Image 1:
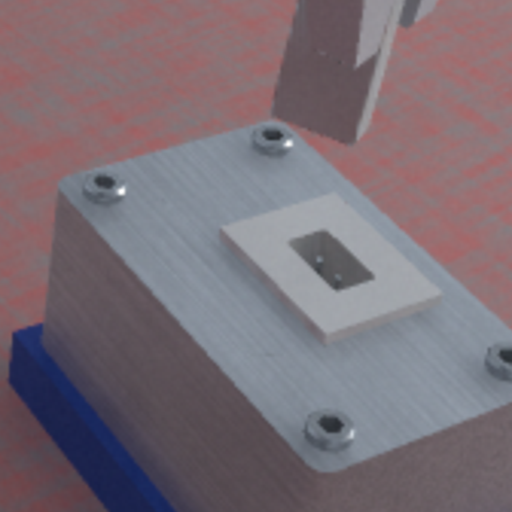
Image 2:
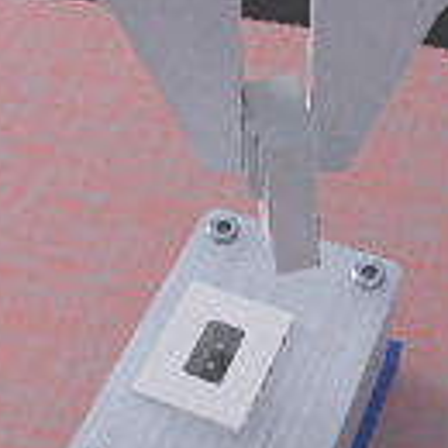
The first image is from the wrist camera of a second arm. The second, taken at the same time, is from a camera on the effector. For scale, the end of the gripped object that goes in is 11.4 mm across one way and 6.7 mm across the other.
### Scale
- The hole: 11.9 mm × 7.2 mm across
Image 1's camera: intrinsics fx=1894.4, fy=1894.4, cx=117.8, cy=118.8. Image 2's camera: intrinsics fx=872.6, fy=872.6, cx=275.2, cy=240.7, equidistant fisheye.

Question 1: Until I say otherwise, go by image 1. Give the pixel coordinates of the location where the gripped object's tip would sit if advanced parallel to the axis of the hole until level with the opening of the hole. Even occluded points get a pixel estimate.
(282, 303)
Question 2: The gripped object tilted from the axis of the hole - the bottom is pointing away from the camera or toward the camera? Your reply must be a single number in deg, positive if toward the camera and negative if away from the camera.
3
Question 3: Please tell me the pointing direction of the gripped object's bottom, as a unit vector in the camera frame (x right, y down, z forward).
[-0.16, 0.83, 0.53]
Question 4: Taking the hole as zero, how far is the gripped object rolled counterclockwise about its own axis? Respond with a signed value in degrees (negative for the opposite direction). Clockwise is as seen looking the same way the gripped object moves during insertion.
33
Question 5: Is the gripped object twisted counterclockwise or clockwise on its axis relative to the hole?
counterclockwise
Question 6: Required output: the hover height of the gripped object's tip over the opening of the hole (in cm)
2.96
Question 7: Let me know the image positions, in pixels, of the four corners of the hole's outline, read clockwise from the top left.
(284, 241), (325, 228), (377, 278), (335, 292)
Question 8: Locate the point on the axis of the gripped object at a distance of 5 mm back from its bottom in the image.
(328, 86)
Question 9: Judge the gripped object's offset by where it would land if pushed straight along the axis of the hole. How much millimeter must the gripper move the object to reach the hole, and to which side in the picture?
5.1 mm to the right
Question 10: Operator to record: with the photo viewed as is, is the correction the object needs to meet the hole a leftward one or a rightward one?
Rightward
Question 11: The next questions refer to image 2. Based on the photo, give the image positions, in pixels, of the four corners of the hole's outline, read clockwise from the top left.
(209, 318), (247, 331), (219, 385), (181, 371)
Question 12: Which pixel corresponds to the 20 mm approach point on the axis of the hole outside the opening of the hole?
(207, 282)
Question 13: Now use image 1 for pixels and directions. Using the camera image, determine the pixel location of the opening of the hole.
(330, 259)
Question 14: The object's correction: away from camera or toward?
Away from the camera.
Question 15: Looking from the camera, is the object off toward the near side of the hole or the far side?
Near side
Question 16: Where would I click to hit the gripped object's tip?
(319, 120)
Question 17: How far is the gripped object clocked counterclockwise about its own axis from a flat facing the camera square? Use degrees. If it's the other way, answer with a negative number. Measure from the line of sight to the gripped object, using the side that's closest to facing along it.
-12
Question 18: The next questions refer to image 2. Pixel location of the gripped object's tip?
(289, 242)
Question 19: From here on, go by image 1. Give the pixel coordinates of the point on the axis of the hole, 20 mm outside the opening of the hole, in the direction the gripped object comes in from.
(356, 141)
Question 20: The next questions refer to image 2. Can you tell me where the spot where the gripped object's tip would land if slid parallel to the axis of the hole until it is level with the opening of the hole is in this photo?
(287, 350)
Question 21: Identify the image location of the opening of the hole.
(214, 351)
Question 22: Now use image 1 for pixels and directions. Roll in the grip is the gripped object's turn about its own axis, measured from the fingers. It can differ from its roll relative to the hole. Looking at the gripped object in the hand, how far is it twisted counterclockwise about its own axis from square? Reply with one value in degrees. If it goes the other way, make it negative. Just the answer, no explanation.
11
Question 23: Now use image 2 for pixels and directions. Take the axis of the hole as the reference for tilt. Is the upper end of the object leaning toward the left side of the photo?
Yes
